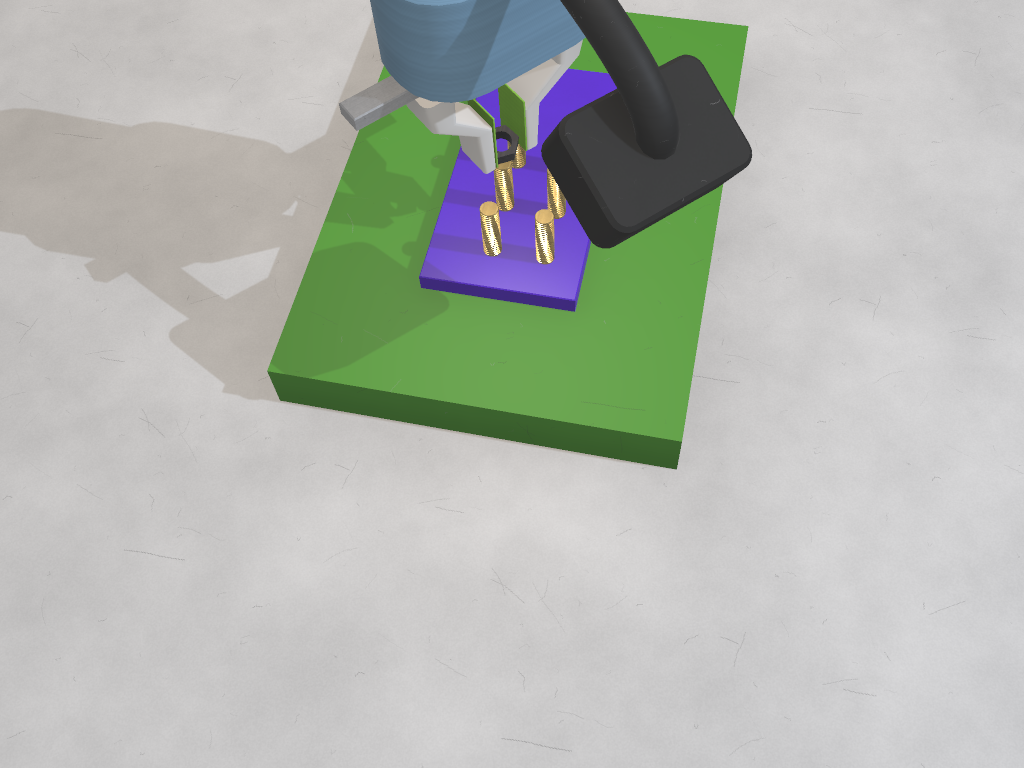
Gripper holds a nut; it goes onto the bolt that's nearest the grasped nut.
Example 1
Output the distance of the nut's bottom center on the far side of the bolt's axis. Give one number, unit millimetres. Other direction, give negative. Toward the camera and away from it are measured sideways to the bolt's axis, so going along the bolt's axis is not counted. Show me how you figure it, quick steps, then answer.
Bottom at [501, 148], bolt at [502, 162]
Gap along the axis ≈ 10.2 mm
Pushed straight on, it lands at [502, 165]
Its miss has a component of 3.0 px to the near side
Scale that way ≈ 1.83 px/mm
Offset = 3.0 / 1.83 = 1.6 mm
Answer: -1.6
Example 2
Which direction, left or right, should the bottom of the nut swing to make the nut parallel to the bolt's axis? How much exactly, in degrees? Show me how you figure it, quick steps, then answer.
Bottom at [501, 148]
10 mm back along its center line: [501, 137]
If it were straight, that would be at [499, 131]
The difference has a component of 0.9 px right
At about 2.51 px/mm, that's 0.9 / 2.51 = 0.4 mm
Its tail end leans asin(0.4 / 10) = 2° that way, so its bottom points left
Answer: 2 degrees right
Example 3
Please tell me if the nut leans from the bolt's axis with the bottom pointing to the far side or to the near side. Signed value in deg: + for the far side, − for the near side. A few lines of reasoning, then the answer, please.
If it were straight, the nut would be seen about 43° from end-on
It's seen about 25° from end-on
Its tail end leans 43 - 25 = 18° to the near side, so its bottom points to the far side
Answer: 18
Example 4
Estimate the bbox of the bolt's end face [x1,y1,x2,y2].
[493, 155, 511, 169]
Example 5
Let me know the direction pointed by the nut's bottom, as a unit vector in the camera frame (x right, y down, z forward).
[-0.01, 0.22, 0.97]
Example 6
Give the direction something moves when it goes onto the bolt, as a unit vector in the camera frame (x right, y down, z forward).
[0.04, 0.51, 0.86]
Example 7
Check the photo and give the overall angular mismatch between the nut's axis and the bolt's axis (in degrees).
18
